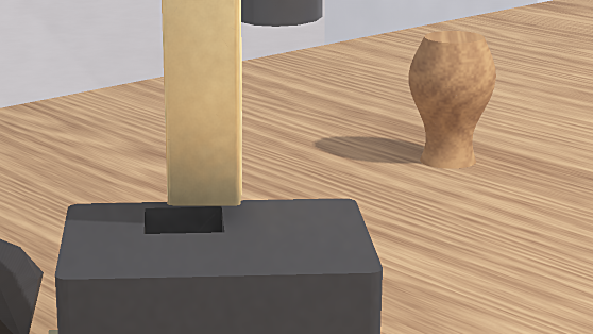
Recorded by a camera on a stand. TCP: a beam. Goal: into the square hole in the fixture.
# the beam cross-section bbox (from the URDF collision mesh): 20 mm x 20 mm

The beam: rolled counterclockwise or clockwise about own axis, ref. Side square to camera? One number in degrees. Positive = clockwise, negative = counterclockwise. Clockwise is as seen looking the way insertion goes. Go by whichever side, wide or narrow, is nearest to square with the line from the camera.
+3
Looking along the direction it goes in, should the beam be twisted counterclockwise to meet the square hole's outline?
Yes.
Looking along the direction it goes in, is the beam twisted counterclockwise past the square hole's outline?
No.
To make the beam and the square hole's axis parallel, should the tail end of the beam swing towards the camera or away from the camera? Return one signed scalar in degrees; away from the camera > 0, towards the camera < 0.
+3
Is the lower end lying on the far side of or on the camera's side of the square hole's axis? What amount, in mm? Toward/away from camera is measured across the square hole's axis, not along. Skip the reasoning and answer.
far side, 6 mm
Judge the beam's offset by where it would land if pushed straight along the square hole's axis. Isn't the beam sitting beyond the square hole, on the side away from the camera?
Yes
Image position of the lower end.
[205, 192]
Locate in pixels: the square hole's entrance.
[183, 220]
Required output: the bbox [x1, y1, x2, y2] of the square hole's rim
[143, 206, 224, 234]
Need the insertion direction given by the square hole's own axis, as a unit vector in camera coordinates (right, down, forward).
[0.02, 0.93, 0.36]
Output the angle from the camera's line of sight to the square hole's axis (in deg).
71 deg
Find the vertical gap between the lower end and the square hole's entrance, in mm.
6 mm
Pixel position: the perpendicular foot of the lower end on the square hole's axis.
[183, 199]
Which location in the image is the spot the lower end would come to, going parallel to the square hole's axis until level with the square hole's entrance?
[205, 213]
